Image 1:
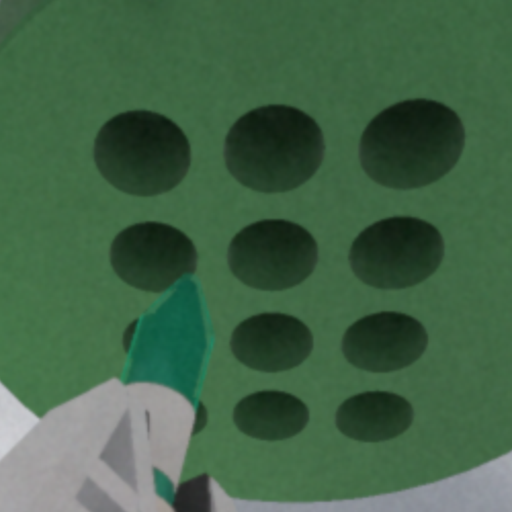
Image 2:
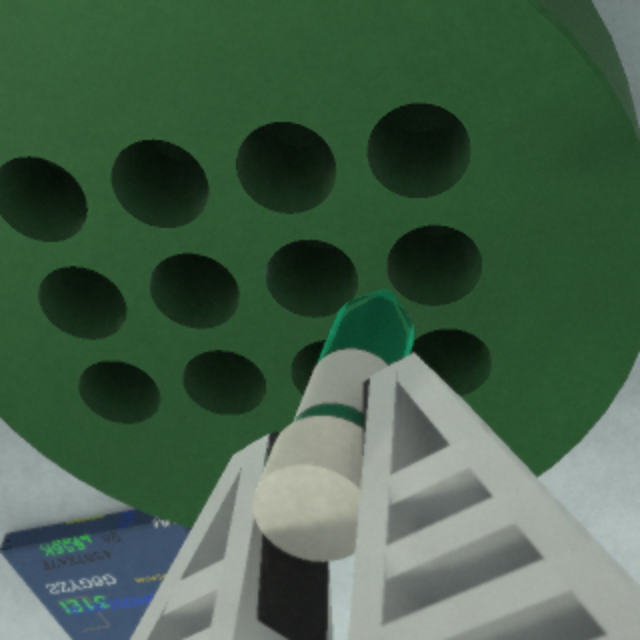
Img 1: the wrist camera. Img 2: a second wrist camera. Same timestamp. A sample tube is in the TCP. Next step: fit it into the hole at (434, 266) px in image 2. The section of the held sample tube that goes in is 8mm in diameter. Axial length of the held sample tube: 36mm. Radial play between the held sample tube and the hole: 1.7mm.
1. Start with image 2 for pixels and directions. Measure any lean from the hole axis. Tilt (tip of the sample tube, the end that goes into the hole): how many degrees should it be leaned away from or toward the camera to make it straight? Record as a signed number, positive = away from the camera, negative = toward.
-7°

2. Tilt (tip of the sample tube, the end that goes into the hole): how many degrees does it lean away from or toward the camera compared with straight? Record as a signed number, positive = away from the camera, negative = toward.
7°

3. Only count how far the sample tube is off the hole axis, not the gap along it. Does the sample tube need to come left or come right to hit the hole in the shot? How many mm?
Right, 5 mm

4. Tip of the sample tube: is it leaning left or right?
Right.

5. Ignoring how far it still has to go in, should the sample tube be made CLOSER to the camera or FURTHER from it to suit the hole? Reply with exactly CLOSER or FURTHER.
FURTHER
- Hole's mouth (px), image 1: x=273, y=150
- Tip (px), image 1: x=190, y=280
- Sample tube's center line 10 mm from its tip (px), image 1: x=170, y=352
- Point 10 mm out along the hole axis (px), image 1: x=271, y=206
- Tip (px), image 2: x=385, y=297
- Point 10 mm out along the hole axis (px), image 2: x=432, y=317
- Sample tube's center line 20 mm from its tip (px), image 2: x=349, y=404
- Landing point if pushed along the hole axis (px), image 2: x=392, y=209
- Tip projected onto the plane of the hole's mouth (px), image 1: x=201, y=181

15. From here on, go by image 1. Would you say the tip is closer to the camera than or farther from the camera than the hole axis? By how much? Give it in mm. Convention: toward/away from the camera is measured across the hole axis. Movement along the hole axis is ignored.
4 mm farther

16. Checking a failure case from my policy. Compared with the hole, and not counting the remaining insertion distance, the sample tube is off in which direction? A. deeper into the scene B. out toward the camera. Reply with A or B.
A

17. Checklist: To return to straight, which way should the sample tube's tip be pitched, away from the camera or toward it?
The tip should be pitched 6° away from the camera.

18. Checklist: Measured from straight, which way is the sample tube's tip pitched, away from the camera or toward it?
The tip is pitched 6° toward the camera.
